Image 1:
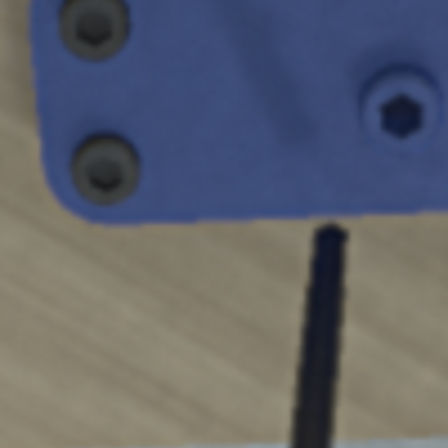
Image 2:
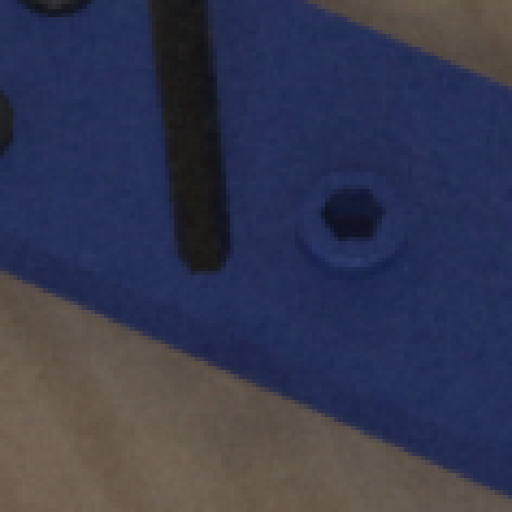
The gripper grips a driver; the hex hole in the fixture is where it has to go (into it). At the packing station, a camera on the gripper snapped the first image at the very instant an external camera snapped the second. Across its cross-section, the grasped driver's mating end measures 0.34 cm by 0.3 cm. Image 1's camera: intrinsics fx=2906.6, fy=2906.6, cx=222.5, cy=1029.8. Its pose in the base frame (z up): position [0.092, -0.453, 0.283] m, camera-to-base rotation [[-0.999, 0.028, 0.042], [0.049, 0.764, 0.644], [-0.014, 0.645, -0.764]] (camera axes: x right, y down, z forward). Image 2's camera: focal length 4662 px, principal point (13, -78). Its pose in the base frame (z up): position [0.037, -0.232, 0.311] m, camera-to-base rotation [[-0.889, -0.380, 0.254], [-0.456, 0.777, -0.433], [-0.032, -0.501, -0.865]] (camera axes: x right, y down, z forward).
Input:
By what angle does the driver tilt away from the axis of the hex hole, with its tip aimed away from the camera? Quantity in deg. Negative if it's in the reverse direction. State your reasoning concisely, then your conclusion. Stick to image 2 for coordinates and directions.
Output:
Tip at (204, 254)
30 mm back along its center line: (178, 8)
If it were straight, that would be at (206, 19)
The difference has a component of 10.3 px away from the camera
At about 15.55 px/mm, that's 10.3 / 15.55 = 0.7 mm
Its back end leans asin(0.7 / 30) = 1° that way, so its tip points toward the camera
Answer: -1
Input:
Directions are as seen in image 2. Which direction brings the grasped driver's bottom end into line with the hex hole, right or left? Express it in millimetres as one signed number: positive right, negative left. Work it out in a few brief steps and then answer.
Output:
Tip at (204, 254), hex hole at (352, 213)
Gap along the axis ≈ 4.3 mm
Pushed straight in, it lands at (204, 284)
Its miss has a component of 145.6 px left
Scale that way ≈ 16.06 px/mm
Offset = 145.6 / 16.06 = 9.1 mm
Answer: 9.1
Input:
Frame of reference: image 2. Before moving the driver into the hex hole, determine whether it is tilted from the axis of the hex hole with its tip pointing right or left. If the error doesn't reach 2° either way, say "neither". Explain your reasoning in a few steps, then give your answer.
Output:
Tip at (204, 254)
30 mm back along its center line: (178, 8)
If it were straight, that would be at (206, 19)
The difference has a component of 27.7 px left
At about 17.92 px/mm, that's 27.7 / 17.92 = 1.5 mm
Its back end leans asin(1.5 / 30) = 3° that way, so its tip points right
Answer: Right
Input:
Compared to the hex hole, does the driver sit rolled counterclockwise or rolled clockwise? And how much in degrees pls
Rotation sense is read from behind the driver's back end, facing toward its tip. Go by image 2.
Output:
Clockwise, 3°
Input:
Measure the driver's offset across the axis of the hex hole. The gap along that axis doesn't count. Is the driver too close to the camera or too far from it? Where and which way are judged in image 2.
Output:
Too close
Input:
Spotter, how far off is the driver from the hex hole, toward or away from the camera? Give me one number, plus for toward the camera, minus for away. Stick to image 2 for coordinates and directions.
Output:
+5.4 mm
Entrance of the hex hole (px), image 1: (401, 116)
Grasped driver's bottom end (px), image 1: (330, 238)
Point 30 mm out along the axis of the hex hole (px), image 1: (414, 277)
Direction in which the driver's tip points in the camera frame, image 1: [0.07, -0.65, 0.76]
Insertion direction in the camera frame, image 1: [0.01, -0.64, 0.76]
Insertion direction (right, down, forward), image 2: [0.03, 0.50, 0.86]
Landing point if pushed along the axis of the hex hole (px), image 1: (330, 216)
